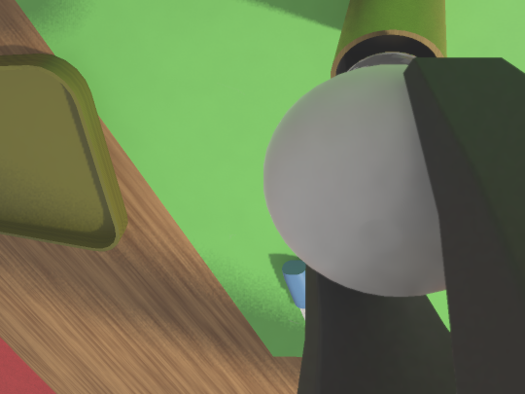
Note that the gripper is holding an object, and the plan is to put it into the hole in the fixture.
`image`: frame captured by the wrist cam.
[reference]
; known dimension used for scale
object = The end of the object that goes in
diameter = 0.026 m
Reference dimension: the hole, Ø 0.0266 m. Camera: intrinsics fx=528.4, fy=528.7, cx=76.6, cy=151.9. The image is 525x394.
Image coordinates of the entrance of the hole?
[385, 76]
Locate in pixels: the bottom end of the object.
[387, 96]
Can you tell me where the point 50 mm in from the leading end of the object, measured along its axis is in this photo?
[383, 170]
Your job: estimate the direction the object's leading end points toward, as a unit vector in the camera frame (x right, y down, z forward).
[0.48, -0.38, 0.79]
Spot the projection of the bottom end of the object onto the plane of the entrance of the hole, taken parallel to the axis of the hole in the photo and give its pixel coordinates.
[390, 73]
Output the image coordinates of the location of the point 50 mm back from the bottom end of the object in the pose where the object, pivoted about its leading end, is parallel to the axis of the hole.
[373, 219]
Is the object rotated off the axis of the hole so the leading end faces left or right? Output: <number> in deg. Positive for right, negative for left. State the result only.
-1
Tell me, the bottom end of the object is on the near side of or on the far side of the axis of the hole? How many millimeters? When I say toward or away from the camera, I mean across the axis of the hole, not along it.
near side, 1.1 mm
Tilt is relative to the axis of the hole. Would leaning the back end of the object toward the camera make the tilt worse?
Yes
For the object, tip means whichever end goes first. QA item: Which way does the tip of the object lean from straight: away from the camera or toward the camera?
The tip leans 14° away from the camera.
